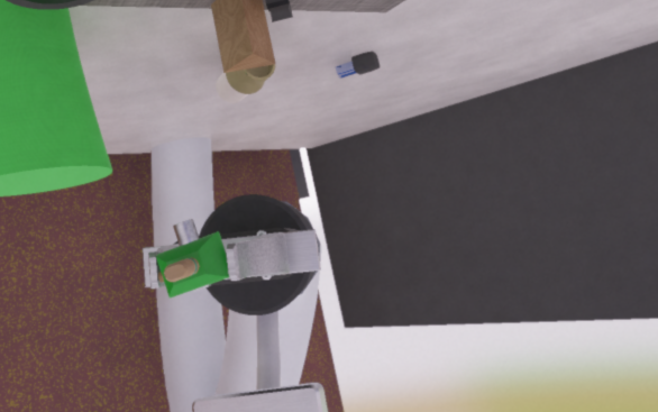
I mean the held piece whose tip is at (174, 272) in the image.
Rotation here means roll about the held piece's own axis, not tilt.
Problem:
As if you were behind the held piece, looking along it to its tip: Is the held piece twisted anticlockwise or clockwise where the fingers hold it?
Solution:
Clockwise
